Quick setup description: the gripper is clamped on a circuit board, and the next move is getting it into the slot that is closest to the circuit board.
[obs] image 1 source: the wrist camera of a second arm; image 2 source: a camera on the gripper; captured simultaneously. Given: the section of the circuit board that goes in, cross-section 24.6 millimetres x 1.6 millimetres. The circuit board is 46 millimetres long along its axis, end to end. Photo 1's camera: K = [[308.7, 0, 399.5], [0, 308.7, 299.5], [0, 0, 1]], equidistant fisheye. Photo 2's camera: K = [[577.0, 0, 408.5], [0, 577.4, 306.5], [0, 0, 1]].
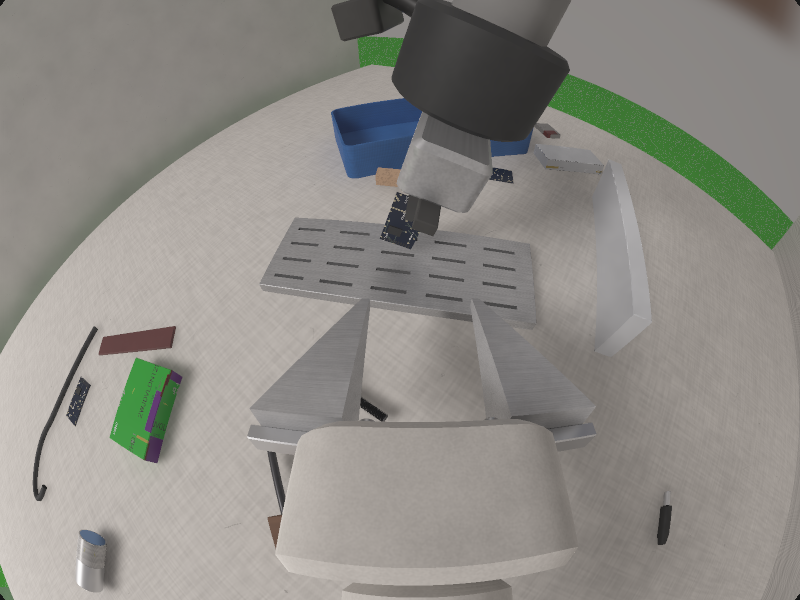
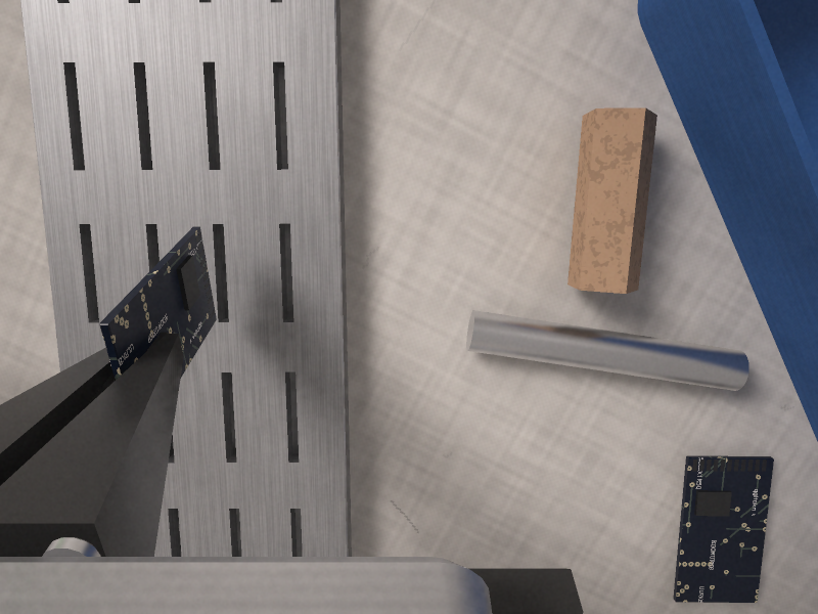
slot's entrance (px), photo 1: [397, 253]
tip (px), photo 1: [395, 243]
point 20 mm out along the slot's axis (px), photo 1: [396, 235]
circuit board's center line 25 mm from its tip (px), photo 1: [405, 221]
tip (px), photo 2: [205, 274]
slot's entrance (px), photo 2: [220, 273]
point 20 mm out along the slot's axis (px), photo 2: [192, 283]
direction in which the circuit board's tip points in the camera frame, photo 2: [0.00, -0.46, 0.89]
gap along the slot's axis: 11.1 mm
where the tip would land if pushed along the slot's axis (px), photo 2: [220, 269]
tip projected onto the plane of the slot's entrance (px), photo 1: [396, 253]

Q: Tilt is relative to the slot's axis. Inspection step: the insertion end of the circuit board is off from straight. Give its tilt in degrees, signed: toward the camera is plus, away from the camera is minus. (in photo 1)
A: -4°

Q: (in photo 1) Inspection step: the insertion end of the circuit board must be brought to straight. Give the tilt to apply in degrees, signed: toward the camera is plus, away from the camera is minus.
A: 4°

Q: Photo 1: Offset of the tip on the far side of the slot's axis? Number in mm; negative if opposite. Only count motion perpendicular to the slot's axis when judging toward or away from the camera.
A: 0.2

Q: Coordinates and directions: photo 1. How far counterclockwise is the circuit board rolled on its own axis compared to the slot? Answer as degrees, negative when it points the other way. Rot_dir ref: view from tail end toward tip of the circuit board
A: 0

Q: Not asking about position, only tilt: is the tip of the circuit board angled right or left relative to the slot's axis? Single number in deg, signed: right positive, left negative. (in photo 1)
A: -18

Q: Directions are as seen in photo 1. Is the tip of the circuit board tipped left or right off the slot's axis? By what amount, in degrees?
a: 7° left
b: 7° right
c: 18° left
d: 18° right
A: c
